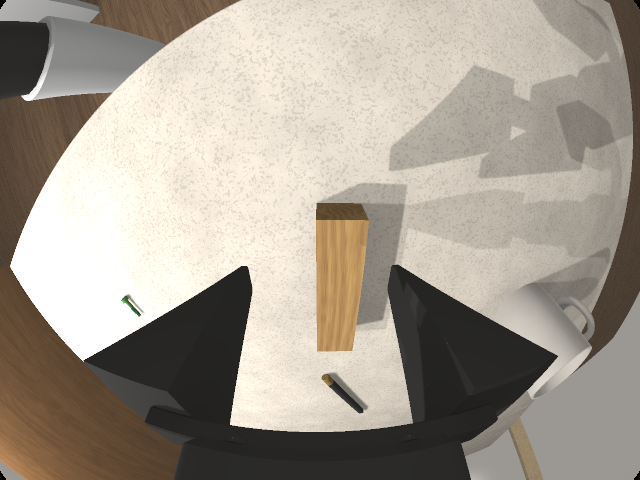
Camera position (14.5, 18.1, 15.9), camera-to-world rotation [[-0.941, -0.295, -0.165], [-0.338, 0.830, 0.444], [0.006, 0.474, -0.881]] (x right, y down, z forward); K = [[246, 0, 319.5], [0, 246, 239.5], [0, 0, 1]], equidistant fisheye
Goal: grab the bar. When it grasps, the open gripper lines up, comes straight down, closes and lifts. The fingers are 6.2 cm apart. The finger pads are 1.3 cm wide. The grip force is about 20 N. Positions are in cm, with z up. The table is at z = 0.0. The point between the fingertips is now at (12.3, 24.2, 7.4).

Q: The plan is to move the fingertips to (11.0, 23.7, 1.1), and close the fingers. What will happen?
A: It's held firmly, and lifts cleanly.

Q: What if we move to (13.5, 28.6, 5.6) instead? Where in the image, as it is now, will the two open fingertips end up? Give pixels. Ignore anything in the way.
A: (226, 307) and (327, 309)

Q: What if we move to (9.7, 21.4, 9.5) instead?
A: (326, 275) and (486, 268)

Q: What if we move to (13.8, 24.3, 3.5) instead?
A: (240, 230) and (347, 228)
